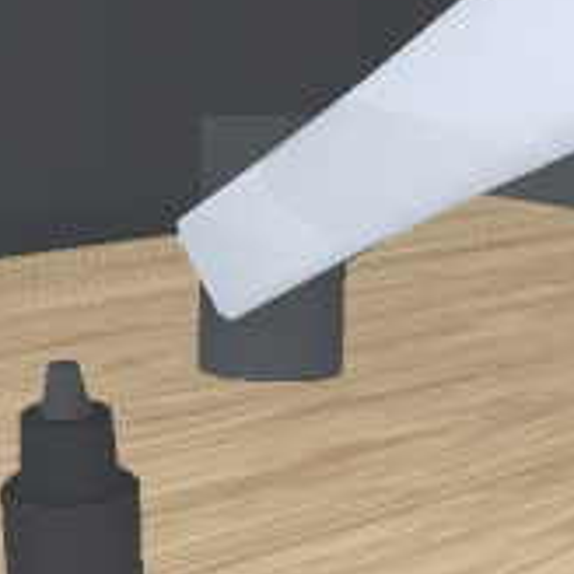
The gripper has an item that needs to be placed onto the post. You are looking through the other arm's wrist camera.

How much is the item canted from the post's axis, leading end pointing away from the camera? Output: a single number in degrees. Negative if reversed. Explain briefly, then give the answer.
If it were straight, the item would be seen about 74° from end-on
It's seen about 82° from end-on
Its upper end leans 82 - 74 = 8° away from the camera, so its leading end points towards the camera
Answer: -8
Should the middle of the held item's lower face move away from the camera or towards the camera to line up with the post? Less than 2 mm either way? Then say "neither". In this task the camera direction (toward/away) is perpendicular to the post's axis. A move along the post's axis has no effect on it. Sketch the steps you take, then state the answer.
Leading end at (269, 371), post at (63, 364)
Gap along the axis ≈ 2.3 mm
Pushed straight on, it lands at (270, 388)
Its miss has a component of 31.9 px towards the camera
Scale that way ≈ 2.14 px/mm
Offset = 31.9 / 2.14 = 14.9 mm
Answer: away
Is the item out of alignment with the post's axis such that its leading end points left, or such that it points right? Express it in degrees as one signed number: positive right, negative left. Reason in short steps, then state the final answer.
Leading end at (269, 371)
30 mm back along its center line: (275, 129)
If it were straight, that would be at (264, 130)
The difference has a component of 13.3 px right
At about 8.14 px/mm, that's 13.3 / 8.14 = 1.6 mm
Its upper end leans asin(1.6 / 30) = 3° that way, so its leading end points left
Answer: -3
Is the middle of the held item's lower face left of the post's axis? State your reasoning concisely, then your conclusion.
Leading end at (269, 371), post at (63, 364)
Gap along the axis ≈ 2.3 mm
Pushed straight on, it lands at (270, 388)
Its miss has a component of 206.0 px right
Scale that way ≈ 7.63 px/mm
Offset = 206.0 / 7.63 = 27.0 mm
Answer: no
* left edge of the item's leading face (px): (197, 369)
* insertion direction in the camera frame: [0.06, 0.98, 0.21]
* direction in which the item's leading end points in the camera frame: [-0.01, 1.00, 0.09]
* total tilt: 8 degrees
